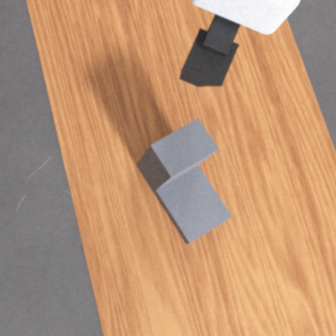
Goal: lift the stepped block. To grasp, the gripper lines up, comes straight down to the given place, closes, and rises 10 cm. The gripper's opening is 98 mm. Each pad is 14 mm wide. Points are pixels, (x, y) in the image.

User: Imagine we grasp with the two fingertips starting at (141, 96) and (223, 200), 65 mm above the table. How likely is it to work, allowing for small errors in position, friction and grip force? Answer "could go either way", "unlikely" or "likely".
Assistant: could go either way
